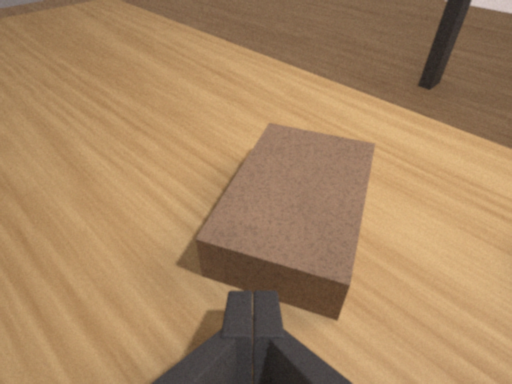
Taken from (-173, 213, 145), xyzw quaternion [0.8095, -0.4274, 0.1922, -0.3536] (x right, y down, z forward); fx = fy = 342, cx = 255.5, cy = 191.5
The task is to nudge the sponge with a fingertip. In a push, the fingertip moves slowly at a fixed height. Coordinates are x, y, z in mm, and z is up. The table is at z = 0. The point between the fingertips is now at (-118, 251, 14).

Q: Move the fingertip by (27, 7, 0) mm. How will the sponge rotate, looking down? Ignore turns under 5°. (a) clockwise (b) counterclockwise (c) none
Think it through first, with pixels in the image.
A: The push goes from (252, 318) to (273, 265).
In the image, it goes mostly up.
The center of mass is at (297, 203).
The push's line passes through the center of mass.
Pushing up, through the center of mass, slides it with almost no turn.
Answer: c

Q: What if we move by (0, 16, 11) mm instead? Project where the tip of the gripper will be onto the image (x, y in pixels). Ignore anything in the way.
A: (219, 283)

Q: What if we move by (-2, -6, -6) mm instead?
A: (262, 337)

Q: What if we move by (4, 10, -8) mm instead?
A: (239, 306)
